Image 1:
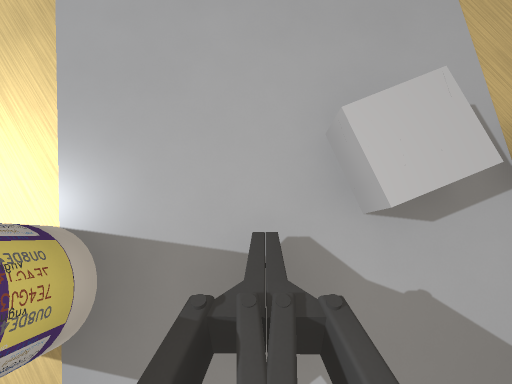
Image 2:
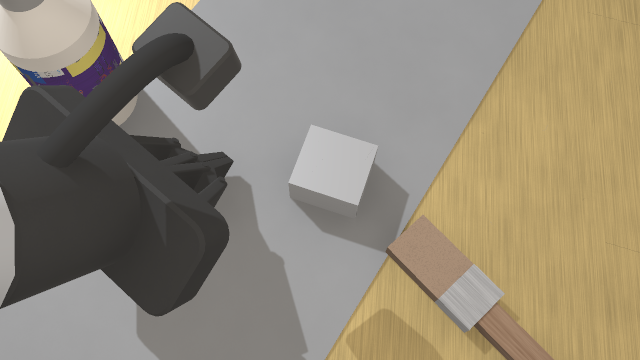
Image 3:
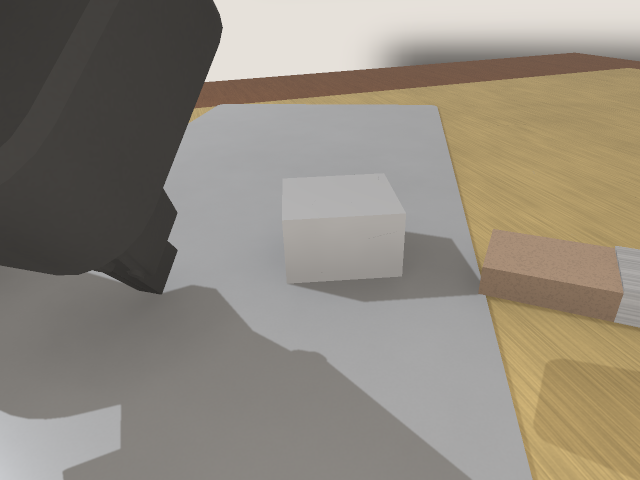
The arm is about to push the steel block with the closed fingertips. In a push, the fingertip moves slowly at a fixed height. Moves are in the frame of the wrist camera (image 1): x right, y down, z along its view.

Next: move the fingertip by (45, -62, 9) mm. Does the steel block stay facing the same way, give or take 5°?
No.

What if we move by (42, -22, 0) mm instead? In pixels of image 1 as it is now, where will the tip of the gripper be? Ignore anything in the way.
(359, 199)

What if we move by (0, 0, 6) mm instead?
(264, 245)
